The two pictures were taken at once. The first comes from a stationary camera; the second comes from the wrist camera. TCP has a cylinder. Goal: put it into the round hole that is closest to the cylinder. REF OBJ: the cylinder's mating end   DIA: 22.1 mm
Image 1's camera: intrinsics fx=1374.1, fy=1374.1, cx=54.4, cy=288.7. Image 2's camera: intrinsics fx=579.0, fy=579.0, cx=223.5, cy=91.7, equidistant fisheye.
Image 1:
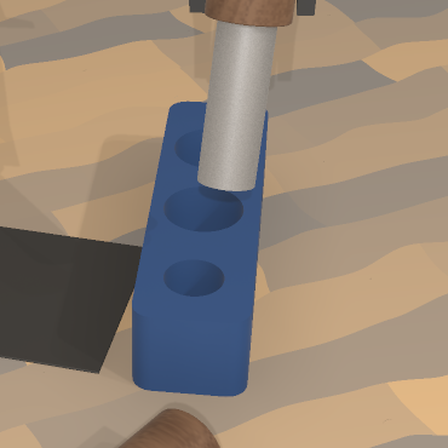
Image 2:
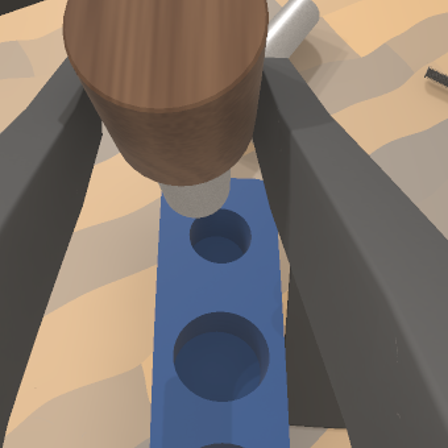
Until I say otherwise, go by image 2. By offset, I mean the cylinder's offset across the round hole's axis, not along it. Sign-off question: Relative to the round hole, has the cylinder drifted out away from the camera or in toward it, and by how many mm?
In toward the camera, 5.0 mm
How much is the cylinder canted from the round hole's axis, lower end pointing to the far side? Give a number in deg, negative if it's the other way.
18
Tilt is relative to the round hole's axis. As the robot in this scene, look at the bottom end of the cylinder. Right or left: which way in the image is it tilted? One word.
right
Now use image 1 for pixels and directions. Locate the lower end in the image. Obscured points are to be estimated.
(226, 182)
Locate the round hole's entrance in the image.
(193, 277)
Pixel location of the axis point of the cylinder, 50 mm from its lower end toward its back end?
(243, 52)
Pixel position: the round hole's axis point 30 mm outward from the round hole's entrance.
(195, 216)
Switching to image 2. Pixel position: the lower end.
(196, 184)
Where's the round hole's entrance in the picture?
(220, 235)
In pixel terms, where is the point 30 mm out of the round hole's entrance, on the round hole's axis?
(226, 196)
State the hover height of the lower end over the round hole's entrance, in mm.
43.7 mm
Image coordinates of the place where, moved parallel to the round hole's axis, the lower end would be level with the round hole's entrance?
(192, 243)
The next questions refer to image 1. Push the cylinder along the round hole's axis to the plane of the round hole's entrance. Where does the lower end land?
(222, 273)
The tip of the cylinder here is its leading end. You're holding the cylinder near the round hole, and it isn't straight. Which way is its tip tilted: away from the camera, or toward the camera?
toward
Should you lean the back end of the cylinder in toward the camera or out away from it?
toward
